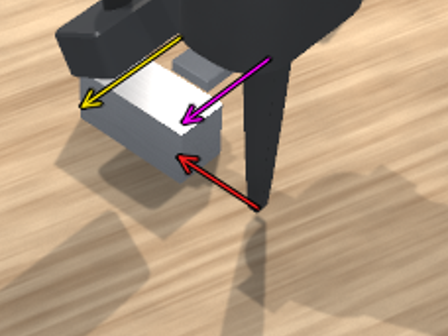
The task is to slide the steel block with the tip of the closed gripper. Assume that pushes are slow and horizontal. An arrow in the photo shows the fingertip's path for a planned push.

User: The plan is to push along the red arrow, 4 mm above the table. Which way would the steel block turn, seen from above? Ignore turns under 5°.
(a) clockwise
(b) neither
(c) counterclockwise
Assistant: b
